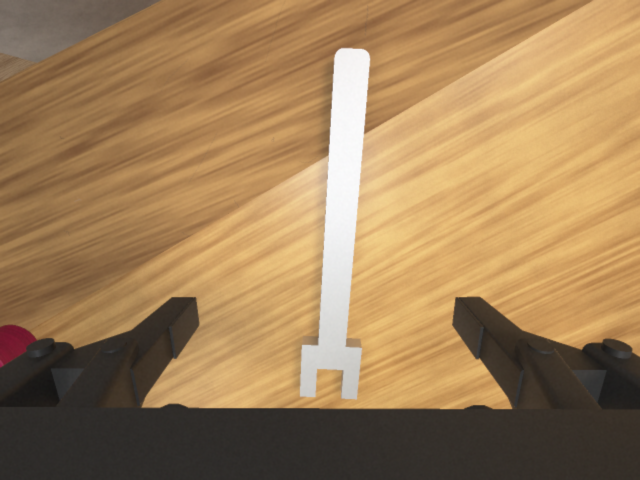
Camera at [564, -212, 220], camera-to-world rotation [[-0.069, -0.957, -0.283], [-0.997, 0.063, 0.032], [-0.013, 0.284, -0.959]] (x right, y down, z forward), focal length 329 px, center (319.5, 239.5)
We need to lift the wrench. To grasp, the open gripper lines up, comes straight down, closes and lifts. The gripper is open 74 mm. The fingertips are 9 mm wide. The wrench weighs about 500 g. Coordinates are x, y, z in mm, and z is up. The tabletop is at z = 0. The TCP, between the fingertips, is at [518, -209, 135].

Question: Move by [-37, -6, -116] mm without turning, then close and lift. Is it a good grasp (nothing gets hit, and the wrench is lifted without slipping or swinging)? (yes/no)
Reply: no

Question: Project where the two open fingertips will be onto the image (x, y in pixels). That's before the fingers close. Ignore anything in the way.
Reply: [281, 274] and [393, 273]

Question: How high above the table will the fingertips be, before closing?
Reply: 18 mm

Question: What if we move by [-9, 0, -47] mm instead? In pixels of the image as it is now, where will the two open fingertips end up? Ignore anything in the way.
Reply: [241, 277] and [411, 276]

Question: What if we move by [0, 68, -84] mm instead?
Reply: [130, 242] and [267, 241]

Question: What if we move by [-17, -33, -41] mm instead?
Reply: [318, 295] and [495, 295]

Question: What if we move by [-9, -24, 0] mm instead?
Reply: [282, 334] and [533, 335]

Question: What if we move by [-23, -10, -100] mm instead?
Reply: [281, 262] and [404, 262]

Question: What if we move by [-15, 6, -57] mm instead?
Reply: [236, 282] and [394, 281]

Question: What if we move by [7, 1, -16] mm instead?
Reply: [209, 268] and [432, 268]

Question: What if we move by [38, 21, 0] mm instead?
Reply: [92, 185] and [376, 183]
